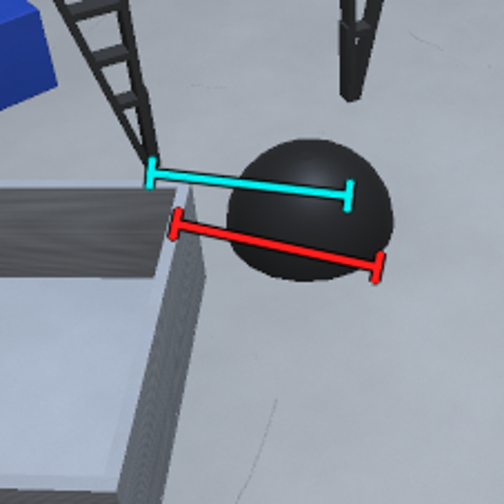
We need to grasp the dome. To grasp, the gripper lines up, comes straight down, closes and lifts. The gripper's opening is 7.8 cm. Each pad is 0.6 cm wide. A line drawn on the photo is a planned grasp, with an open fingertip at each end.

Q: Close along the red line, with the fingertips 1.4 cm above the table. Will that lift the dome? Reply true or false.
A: false
